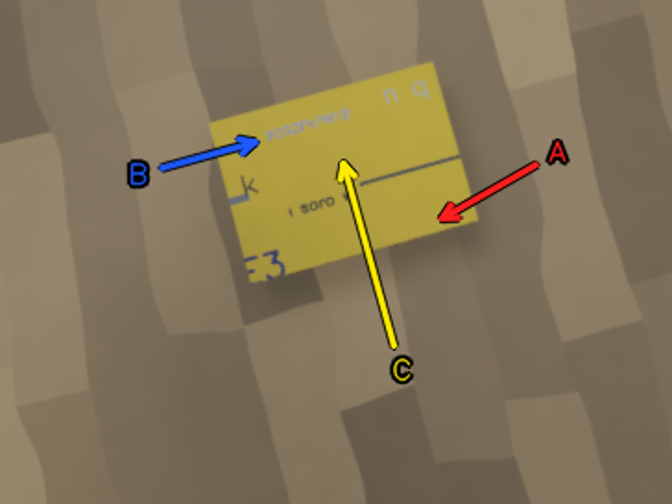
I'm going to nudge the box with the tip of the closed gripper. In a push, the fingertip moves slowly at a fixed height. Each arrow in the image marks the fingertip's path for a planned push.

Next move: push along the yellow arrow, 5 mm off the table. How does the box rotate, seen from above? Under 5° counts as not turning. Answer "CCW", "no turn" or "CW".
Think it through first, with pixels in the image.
The push goes from (394, 346) to (343, 163).
In the image, it goes mostly up.
The center of mass is at (345, 174).
The push's line passes through the center of mass.
Pushing up, through the center of mass, slides it with almost no turn.
Answer: no turn
